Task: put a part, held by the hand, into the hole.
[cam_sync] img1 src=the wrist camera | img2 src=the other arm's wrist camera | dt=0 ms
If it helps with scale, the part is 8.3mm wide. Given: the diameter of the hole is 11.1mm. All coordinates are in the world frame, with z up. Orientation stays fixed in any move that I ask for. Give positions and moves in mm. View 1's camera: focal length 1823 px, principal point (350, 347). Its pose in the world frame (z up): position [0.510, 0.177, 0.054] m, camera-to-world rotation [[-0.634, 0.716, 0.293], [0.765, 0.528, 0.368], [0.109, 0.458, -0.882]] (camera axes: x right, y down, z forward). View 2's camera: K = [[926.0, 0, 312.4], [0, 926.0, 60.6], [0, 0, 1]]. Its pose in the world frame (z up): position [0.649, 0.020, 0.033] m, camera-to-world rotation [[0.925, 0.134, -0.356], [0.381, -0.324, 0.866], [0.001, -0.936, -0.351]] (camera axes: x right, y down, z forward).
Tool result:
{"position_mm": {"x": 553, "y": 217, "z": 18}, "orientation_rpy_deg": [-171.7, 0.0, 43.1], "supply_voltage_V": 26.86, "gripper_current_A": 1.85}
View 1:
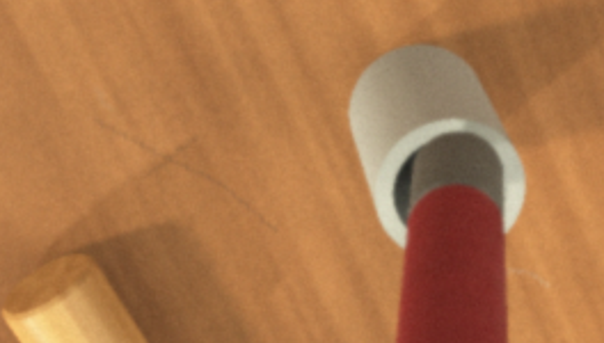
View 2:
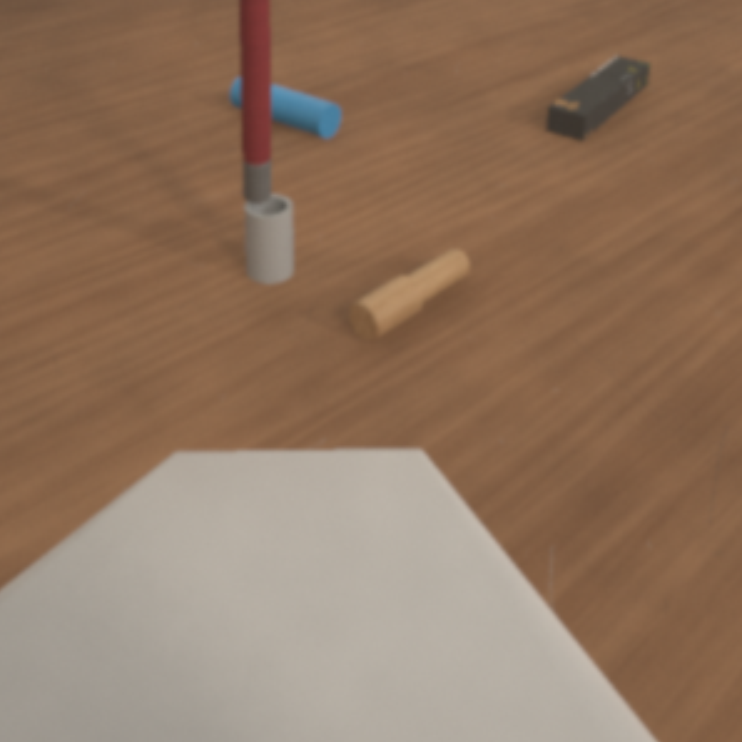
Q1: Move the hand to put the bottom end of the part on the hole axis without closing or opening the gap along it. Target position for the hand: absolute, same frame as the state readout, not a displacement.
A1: {"x": 556, "y": 219, "z": 18}
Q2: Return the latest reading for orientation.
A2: [-171.7, 0.0, 43.1]
